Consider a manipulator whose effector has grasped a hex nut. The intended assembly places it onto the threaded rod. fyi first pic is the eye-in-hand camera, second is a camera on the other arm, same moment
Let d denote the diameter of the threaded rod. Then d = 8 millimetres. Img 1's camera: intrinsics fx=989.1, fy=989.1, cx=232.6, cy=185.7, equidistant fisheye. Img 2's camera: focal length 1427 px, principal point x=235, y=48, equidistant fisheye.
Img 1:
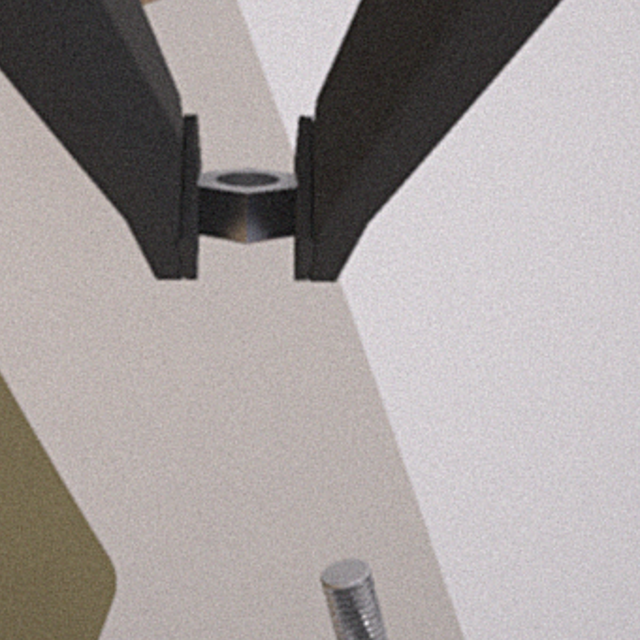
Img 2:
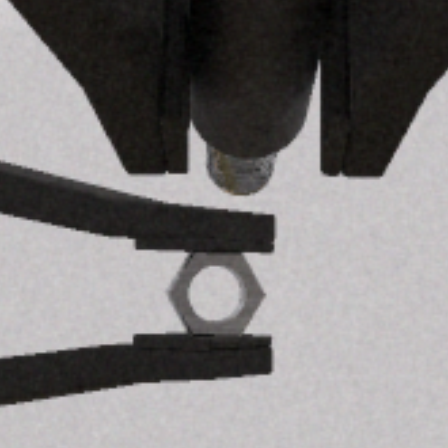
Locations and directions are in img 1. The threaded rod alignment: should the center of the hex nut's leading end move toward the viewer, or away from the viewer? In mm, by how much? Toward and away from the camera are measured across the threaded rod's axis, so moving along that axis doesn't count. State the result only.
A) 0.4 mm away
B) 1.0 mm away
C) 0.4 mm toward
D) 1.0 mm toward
B
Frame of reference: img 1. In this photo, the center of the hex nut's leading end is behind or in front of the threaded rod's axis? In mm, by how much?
in front, 1.0 mm
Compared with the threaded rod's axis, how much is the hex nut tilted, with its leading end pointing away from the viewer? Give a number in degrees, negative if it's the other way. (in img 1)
6
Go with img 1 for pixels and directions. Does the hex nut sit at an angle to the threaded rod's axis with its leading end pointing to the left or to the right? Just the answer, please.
left
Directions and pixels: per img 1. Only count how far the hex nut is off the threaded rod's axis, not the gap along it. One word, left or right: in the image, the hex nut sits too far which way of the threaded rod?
left
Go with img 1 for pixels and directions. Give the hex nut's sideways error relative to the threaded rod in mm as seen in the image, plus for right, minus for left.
-1.2 mm
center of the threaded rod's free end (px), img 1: x=344, y=571
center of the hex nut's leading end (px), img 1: x=246, y=228
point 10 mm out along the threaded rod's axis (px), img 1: x=330, y=516
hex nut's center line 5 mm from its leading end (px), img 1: x=247, y=192
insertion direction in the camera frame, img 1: [0.25, 0.96, 0.14]
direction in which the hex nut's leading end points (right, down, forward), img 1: [-0.01, 0.97, 0.24]
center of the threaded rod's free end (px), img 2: x=240, y=164
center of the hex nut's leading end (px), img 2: x=217, y=294
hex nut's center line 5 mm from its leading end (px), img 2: x=213, y=293
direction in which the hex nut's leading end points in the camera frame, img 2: [0.12, -0.15, -0.98]
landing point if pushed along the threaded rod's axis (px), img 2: x=230, y=173
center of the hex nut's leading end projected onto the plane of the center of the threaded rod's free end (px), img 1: x=337, y=577
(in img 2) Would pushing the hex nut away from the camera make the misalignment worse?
No
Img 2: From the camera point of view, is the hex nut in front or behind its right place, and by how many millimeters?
In front, 1.2 mm
